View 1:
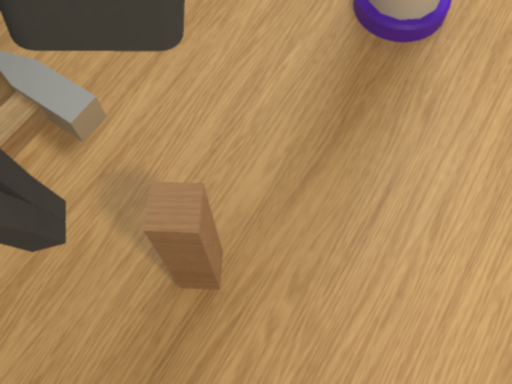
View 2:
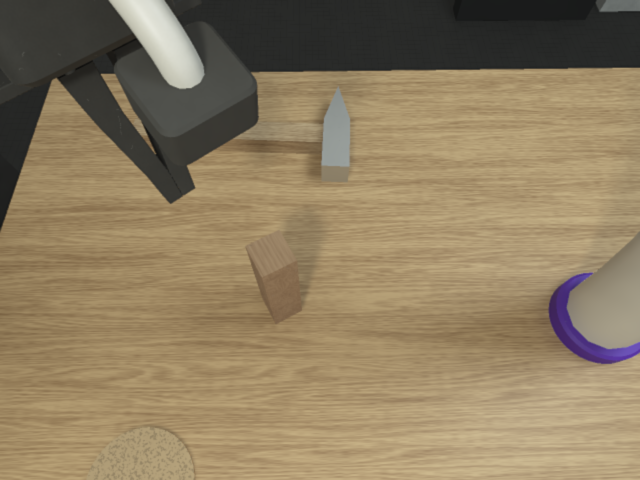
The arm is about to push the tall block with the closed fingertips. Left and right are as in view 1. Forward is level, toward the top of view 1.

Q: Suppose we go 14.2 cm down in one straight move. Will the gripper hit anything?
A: No
